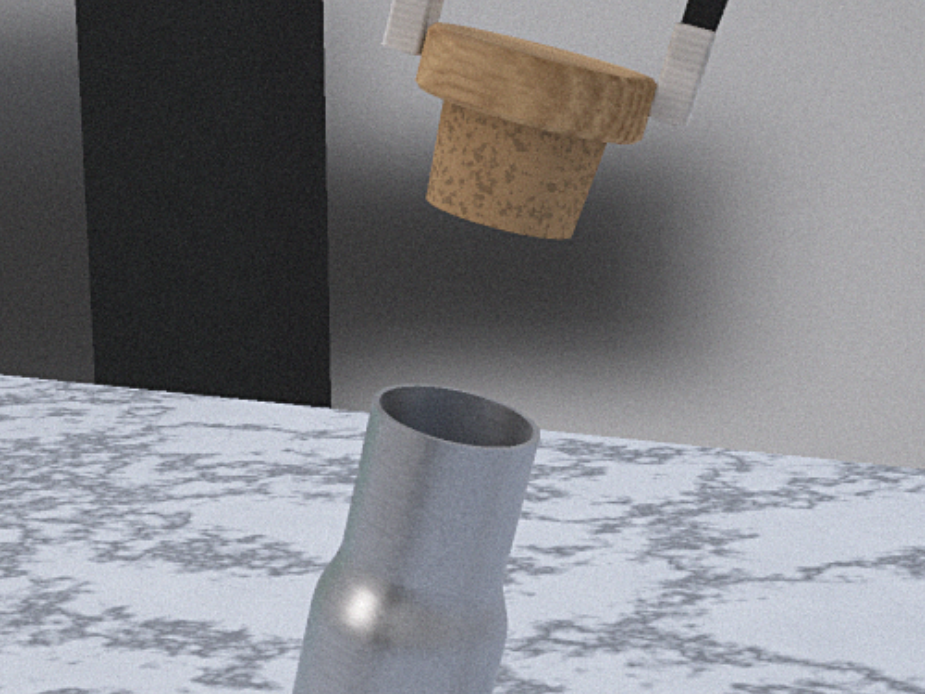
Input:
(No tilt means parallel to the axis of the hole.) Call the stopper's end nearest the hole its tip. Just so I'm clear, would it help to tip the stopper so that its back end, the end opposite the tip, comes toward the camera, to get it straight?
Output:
Yes
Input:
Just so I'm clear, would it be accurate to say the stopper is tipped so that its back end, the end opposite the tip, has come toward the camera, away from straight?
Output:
No
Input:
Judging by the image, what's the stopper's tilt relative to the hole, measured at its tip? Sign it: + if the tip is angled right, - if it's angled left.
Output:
-2°
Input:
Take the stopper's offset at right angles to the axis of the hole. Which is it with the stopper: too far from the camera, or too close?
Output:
Too far from the camera, 3 mm.
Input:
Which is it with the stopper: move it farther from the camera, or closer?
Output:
Move it closer to the camera, 3 mm.
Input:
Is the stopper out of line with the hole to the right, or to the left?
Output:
left
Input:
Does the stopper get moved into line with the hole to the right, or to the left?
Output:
right
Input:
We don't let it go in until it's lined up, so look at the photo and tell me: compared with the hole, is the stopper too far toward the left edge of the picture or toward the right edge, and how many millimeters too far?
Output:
Toward the left edge, 1 mm
